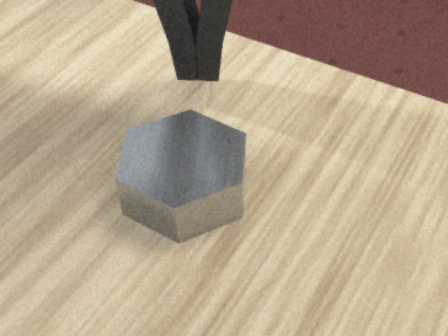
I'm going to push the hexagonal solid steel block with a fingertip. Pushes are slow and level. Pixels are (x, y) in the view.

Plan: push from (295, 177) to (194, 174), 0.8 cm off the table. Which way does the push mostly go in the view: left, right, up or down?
left

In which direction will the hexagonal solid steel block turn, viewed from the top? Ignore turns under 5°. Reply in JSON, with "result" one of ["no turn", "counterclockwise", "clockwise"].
{"result": "no turn"}
